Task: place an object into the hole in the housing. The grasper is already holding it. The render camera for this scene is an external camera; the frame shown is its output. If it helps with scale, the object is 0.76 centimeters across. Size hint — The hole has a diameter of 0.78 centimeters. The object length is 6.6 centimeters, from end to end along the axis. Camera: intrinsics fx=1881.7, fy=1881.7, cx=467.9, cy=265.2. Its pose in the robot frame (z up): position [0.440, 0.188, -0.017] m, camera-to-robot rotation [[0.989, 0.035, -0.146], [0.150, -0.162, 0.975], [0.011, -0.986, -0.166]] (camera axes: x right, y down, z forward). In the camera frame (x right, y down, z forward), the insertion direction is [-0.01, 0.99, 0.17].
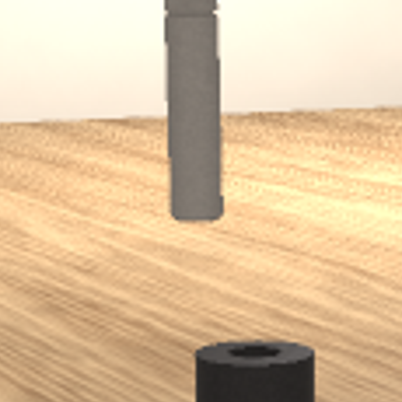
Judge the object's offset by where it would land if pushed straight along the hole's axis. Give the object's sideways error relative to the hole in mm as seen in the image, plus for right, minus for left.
-8.0 mm
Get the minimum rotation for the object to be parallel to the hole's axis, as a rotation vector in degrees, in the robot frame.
[-2, 0, 0]
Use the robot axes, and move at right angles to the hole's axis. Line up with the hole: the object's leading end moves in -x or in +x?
+x
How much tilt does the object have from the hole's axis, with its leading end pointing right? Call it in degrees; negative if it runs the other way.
0.8
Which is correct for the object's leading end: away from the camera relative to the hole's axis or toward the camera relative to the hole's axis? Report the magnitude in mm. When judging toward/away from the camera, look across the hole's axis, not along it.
Hard to tell from this view: probably between 4.0 mm away and 14.0 mm away. A closer look or another angle would help.
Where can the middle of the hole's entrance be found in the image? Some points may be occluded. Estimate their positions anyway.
(254, 352)
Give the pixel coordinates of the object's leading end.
(197, 219)
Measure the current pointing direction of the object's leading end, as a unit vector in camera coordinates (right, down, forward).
[0.00, 0.98, 0.19]
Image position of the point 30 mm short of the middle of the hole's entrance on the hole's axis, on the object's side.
(253, 143)
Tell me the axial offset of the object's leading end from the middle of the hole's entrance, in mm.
18.5 mm
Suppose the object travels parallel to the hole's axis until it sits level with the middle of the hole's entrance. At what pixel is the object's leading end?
(198, 344)
